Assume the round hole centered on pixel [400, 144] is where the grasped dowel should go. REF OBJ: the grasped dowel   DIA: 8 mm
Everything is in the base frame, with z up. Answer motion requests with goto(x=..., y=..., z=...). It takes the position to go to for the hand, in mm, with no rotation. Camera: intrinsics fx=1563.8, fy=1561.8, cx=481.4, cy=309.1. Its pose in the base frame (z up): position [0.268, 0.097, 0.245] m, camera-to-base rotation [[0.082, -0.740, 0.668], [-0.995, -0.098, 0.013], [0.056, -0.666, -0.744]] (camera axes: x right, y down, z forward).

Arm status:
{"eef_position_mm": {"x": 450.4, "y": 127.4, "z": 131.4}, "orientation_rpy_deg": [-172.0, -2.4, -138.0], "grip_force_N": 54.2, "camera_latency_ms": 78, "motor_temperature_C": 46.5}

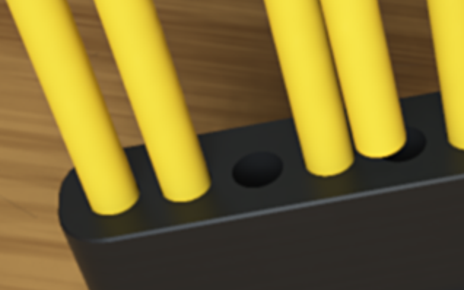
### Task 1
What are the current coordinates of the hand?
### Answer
{"x": 450.4, "y": 127.4, "z": 131.4}
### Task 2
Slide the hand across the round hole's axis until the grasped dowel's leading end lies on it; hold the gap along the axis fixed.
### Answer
goto(x=459.8, y=126.7, z=131.8)
